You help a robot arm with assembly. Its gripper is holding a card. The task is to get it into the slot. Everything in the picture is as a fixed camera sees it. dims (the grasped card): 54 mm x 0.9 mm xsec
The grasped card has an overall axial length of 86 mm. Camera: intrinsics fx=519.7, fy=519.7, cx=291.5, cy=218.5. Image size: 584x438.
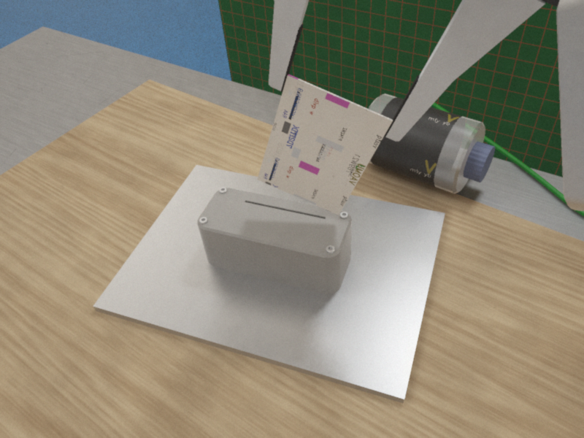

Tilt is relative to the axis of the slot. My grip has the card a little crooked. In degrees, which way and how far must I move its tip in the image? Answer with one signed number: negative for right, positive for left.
-16°
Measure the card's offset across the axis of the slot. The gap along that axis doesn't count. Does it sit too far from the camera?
No.
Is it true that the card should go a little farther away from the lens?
Yes
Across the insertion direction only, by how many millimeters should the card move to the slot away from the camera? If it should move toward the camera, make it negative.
+5.7 mm
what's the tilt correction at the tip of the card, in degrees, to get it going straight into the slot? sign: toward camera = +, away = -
+14°
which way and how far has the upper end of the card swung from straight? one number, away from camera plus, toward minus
-14°
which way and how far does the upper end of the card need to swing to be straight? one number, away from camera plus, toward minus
+14°
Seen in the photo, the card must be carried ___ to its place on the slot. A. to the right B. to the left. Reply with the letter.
B
